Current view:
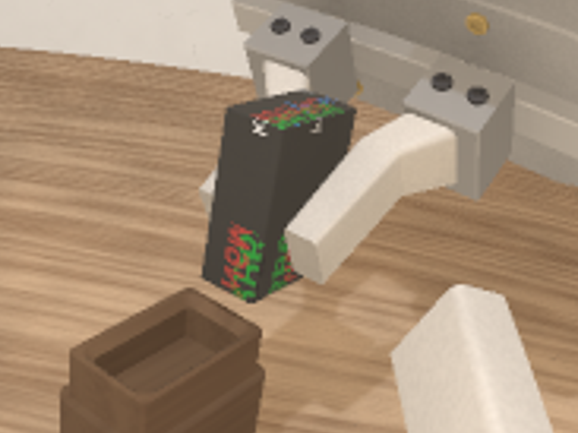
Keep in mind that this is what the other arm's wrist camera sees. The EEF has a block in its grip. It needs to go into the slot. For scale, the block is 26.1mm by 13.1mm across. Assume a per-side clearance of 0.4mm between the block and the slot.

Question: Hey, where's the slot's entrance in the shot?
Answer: (168, 340)

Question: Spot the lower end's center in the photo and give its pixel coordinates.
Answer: (264, 272)

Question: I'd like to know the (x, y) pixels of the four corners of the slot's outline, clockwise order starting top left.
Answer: (91, 352), (190, 298), (242, 329), (143, 388)

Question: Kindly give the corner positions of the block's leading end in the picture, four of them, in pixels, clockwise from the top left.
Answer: (198, 278), (275, 243), (325, 267), (251, 306)

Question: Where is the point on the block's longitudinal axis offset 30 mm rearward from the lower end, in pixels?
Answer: (289, 132)

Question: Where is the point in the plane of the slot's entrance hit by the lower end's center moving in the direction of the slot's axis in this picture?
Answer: (260, 295)

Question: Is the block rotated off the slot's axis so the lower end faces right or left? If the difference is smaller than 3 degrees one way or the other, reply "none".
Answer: none

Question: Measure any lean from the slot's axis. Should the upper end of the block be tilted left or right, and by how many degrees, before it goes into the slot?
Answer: Left, 2 degrees

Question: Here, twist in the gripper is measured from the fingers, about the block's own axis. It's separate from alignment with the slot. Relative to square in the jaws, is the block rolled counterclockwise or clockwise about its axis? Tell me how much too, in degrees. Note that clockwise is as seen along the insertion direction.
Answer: 0 degrees

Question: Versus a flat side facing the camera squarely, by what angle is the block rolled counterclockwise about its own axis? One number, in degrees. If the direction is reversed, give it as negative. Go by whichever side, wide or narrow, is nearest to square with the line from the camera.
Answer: -31

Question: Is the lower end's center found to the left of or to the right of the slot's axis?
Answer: Right

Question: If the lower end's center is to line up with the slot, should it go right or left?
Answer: Left

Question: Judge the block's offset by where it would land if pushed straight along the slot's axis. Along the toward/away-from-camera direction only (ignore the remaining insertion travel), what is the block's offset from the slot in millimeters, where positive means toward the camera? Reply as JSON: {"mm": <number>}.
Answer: {"mm": -19}

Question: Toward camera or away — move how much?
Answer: 19 mm toward the camera.

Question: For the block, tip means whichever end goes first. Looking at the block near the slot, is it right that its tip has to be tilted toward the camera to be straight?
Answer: No

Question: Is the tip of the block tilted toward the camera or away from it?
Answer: toward
